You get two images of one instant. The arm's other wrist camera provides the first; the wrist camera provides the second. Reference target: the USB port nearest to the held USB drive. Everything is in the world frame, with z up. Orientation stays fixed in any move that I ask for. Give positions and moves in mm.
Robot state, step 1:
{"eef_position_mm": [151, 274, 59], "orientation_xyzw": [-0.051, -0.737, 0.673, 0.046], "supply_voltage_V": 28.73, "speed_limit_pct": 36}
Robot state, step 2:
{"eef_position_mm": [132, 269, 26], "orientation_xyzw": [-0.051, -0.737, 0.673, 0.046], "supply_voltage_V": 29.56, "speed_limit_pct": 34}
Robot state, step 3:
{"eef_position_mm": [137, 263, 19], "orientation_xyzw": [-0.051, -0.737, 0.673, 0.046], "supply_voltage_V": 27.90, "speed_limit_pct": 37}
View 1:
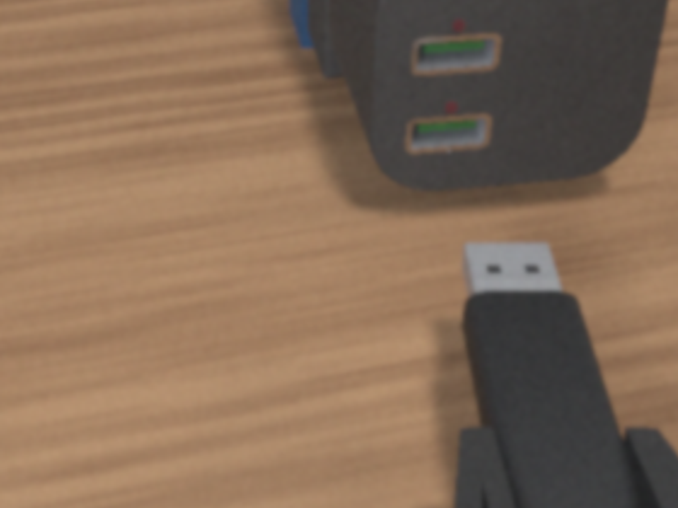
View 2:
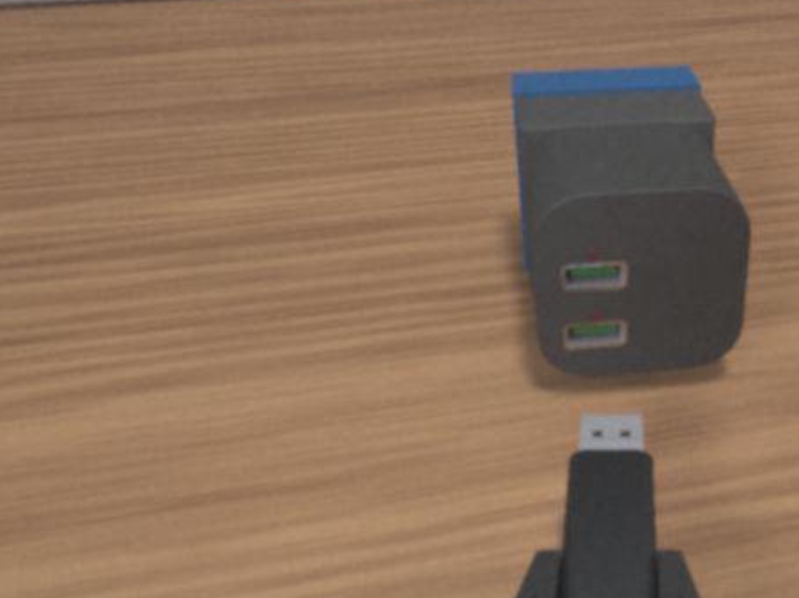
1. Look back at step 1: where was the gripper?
[151, 274, 59]
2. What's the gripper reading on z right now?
19 mm
